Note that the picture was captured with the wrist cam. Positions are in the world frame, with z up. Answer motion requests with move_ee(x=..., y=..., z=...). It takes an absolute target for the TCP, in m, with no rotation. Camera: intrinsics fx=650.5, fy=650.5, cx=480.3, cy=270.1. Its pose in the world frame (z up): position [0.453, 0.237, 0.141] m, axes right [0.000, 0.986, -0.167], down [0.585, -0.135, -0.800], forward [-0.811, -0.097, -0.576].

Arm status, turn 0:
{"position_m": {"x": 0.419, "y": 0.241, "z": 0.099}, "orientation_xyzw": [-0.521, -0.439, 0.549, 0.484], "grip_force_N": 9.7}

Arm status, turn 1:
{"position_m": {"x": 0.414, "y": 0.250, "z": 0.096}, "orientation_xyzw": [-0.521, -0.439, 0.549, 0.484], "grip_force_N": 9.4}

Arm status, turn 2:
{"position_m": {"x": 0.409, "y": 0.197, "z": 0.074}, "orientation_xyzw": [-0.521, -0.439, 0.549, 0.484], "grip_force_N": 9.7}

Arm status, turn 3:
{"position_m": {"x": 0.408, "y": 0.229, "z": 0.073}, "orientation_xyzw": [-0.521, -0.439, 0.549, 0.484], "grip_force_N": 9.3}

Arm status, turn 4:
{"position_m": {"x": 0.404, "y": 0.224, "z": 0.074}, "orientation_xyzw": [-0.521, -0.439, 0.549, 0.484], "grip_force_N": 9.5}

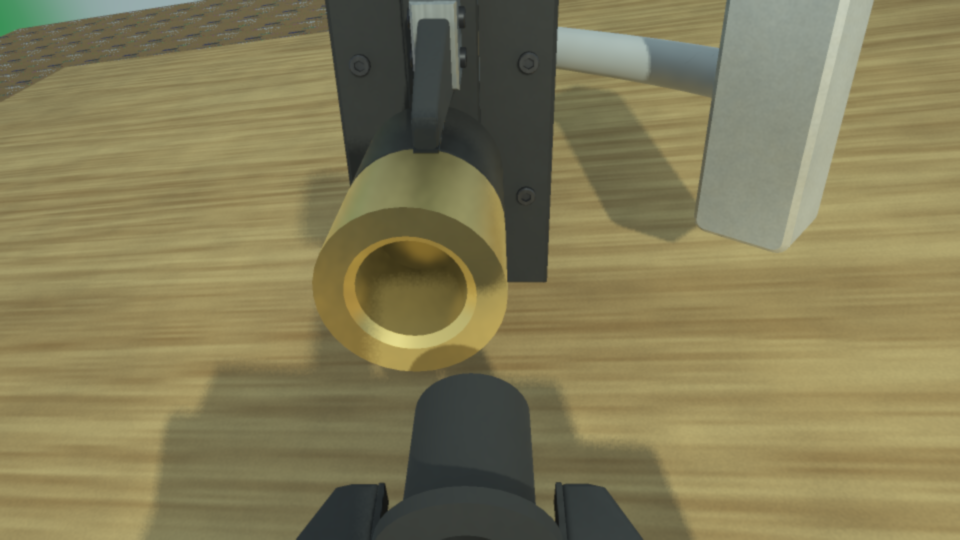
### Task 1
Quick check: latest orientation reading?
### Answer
[-0.521, -0.439, 0.549, 0.484]
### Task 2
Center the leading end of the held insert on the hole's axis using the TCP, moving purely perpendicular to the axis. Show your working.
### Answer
Now at {"x": 0.404, "y": 0.224, "z": 0.074}
Move by {"x": -0.001, "y": -0.008, "z": 0.009}
x: 0.404 - 0.001 = 0.403
y: 0.224 - 0.008 = 0.216
z: 0.074 + 0.009 = 0.083
Final answer: move_ee(x=0.403, y=0.216, z=0.083)
